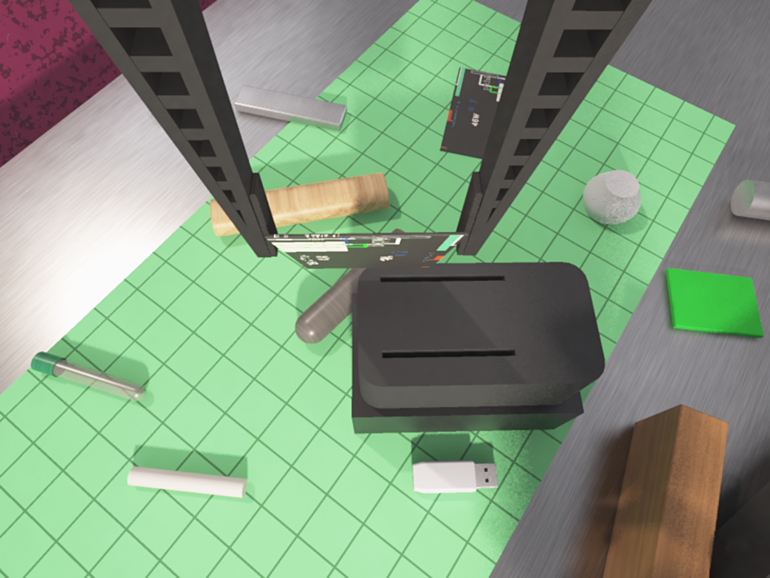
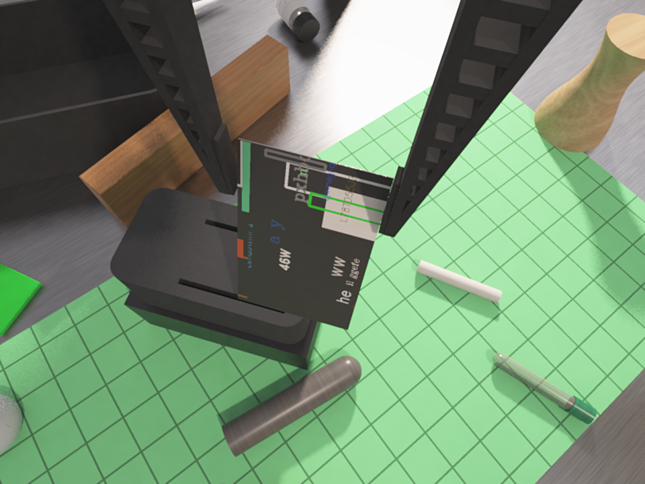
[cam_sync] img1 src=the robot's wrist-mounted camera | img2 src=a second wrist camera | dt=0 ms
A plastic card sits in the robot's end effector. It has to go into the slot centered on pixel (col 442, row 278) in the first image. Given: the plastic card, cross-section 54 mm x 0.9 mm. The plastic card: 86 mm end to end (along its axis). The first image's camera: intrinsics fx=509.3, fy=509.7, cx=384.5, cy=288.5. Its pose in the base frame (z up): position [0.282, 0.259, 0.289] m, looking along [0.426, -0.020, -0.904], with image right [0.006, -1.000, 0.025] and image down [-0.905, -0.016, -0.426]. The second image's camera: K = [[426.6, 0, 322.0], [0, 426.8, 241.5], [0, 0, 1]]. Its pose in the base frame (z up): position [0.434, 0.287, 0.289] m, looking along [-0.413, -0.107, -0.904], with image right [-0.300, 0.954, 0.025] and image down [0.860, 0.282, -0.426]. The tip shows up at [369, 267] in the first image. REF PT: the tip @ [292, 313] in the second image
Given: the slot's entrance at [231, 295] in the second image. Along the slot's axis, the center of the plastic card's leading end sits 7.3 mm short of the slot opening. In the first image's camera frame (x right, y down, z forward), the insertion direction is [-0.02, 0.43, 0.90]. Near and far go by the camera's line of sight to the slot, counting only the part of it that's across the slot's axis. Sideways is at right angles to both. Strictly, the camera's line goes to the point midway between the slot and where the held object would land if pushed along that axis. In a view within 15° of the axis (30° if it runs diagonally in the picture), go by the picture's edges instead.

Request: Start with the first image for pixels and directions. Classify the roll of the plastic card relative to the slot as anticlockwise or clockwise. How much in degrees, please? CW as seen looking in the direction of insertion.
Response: 0°
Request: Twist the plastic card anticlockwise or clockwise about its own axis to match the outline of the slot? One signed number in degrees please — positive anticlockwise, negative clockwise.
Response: 0
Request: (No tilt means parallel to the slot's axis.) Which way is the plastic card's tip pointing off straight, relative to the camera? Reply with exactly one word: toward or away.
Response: away
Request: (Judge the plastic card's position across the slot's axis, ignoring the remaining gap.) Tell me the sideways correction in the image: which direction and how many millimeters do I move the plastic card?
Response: Right, 32.7 mm
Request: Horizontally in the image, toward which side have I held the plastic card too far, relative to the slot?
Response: The left.
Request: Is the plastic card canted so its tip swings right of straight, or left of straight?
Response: Left
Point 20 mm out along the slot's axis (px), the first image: [449, 256]
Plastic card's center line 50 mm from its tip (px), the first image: [368, 252]
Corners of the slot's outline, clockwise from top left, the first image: [380, 276], [504, 274], [505, 280], [380, 281]
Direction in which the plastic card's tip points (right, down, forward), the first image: [-0.02, 0.06, 1.00]
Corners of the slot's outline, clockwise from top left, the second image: [179, 278], [285, 308], [284, 313], [177, 283]
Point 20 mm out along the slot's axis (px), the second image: [223, 281]
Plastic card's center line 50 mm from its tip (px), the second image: [303, 236]
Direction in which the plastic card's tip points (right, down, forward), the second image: [-0.13, 0.72, 0.68]
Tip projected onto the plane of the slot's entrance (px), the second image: [293, 317]
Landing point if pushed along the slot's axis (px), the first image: [369, 274]
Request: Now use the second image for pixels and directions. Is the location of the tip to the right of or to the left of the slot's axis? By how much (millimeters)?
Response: Right, 24.5 mm
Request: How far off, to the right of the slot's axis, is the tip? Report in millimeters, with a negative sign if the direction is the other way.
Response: 24.5
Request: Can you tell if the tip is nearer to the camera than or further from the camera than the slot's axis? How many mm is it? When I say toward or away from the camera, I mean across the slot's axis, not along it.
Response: Nearer, 21.9 mm
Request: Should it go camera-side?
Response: No.
